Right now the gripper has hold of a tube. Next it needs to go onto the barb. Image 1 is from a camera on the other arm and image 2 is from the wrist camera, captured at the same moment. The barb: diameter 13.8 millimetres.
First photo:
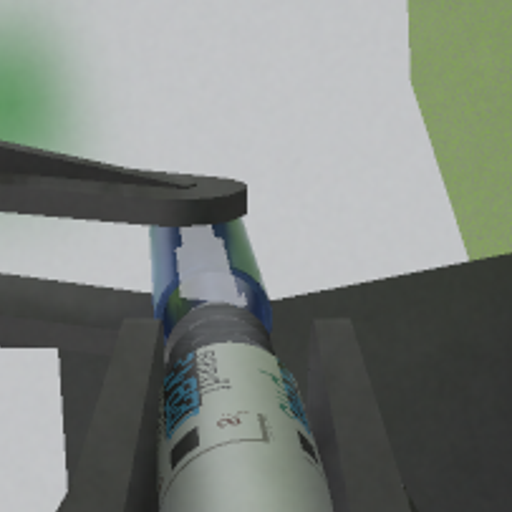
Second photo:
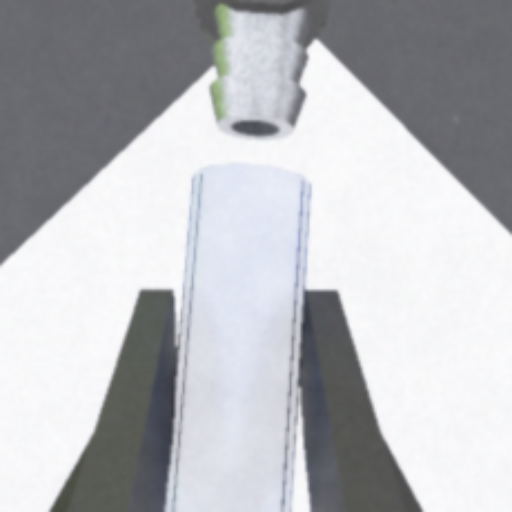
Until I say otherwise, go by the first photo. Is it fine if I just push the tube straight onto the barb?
Yes. It's lined up and straight, so guide it straight on.
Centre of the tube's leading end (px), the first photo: [213, 321]
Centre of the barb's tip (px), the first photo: [216, 339]
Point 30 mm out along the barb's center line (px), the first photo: [204, 271]
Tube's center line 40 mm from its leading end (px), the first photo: [198, 240]
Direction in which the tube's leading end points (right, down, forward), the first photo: [0.08, 0.32, -0.94]
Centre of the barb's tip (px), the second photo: [255, 128]
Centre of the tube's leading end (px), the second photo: [252, 180]
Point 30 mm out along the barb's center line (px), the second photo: [239, 344]
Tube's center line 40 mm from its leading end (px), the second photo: [230, 479]
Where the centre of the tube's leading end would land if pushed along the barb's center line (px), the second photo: [255, 128]
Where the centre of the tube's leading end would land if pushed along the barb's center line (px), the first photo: [217, 340]
